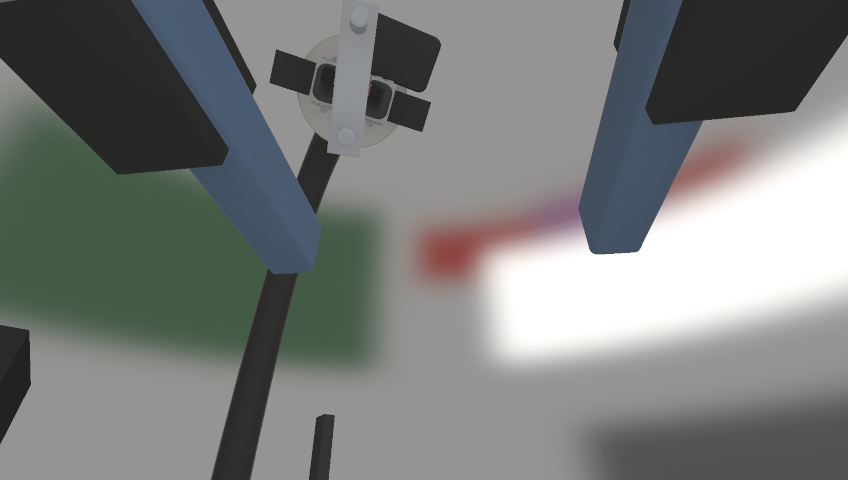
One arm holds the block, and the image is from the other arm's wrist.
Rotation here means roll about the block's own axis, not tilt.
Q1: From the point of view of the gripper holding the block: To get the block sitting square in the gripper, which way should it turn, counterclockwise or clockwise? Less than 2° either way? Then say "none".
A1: counterclockwise
